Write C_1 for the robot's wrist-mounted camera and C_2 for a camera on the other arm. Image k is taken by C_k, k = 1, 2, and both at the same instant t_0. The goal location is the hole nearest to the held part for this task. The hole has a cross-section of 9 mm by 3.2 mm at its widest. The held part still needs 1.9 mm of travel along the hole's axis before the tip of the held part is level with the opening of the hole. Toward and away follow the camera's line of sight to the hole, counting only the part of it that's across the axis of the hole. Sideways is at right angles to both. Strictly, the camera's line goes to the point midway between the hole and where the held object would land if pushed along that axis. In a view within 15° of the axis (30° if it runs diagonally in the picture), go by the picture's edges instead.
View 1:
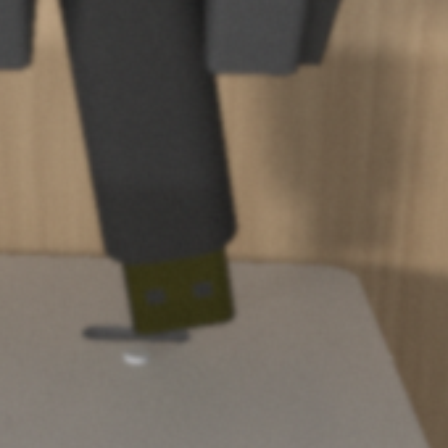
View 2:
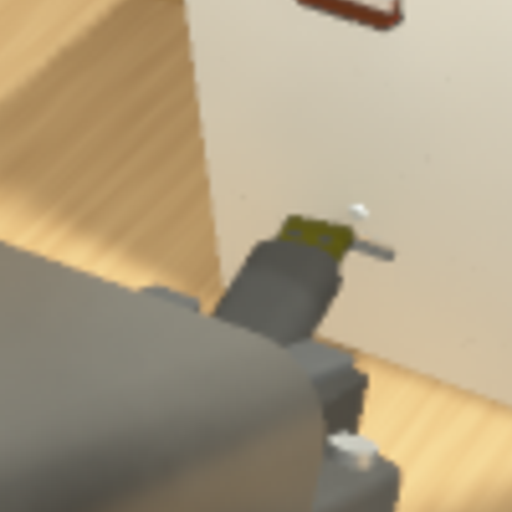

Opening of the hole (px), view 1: [136, 334]
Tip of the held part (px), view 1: [184, 325]
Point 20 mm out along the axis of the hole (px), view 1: [147, 92]
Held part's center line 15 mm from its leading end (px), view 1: [155, 145]
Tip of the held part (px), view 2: [321, 227]
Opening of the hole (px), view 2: [361, 242]
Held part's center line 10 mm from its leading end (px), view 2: [287, 283]
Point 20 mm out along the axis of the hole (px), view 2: [259, 348]
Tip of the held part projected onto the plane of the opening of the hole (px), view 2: [331, 217]
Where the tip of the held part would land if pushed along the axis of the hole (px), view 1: [183, 347]
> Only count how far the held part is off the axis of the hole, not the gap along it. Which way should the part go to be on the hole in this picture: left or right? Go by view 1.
left
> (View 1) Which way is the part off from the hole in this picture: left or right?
right
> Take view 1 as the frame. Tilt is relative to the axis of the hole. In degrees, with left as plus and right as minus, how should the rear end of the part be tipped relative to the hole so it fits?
-12°
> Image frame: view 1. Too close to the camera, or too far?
Too close.
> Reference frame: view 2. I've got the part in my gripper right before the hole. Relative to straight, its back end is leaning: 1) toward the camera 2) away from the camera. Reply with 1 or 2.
1
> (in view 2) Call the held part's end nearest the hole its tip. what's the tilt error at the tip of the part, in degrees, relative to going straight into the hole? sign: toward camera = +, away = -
-7°
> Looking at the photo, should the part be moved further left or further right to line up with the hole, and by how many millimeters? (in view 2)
Further right, 4 mm
